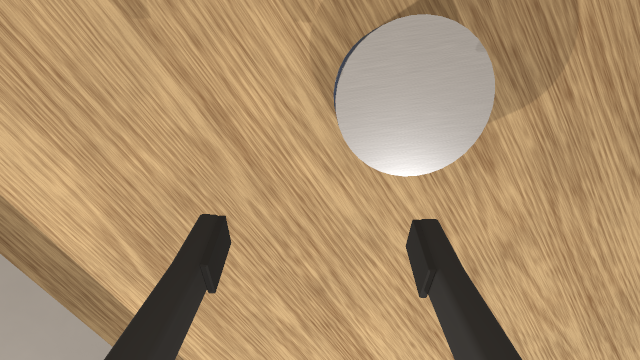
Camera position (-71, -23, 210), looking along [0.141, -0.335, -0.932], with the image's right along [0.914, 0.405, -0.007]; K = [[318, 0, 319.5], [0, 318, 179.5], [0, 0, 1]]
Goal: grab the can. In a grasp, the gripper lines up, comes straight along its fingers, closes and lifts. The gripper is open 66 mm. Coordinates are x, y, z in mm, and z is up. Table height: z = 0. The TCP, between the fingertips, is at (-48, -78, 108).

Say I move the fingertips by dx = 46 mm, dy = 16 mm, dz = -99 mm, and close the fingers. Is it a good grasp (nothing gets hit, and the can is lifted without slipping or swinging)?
No

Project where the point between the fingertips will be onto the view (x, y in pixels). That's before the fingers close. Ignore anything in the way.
(394, 159)

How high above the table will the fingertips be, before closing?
9 mm
